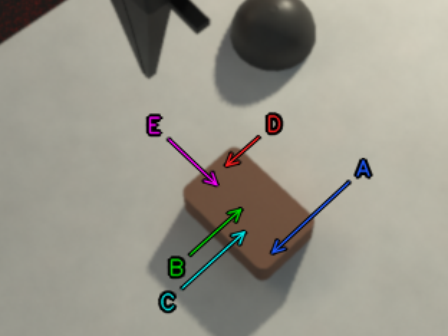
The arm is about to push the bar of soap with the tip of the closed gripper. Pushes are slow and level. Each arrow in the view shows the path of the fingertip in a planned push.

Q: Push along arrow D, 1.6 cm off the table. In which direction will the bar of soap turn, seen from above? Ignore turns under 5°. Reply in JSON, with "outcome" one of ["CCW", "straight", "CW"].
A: {"outcome": "CCW"}
